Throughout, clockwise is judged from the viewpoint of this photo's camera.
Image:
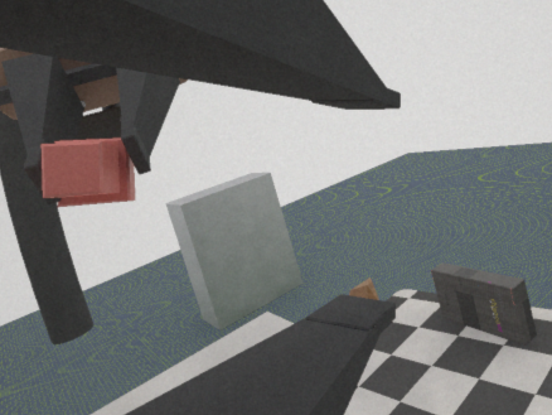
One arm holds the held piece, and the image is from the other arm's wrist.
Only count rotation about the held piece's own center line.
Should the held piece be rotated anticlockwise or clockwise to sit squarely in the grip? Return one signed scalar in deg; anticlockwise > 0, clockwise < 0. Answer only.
15.8
